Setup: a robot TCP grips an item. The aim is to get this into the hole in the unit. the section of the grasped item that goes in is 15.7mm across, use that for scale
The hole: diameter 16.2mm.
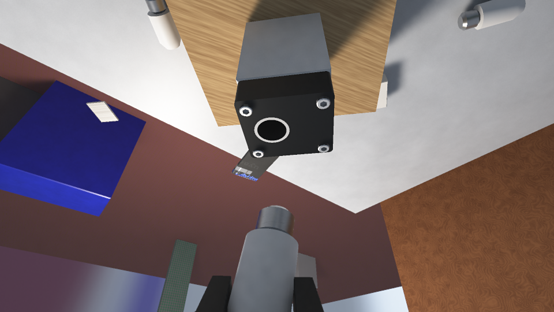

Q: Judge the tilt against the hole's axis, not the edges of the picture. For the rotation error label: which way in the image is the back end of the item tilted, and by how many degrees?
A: Left, 9°

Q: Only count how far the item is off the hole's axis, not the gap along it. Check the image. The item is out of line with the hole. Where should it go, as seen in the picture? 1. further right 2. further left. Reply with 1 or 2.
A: 2

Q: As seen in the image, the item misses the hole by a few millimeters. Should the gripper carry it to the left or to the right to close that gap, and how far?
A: To the left, 4 mm

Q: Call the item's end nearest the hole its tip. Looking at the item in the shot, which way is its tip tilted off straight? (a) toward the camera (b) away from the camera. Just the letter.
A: b

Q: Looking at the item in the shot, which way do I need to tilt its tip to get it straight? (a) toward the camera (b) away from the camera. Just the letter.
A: a
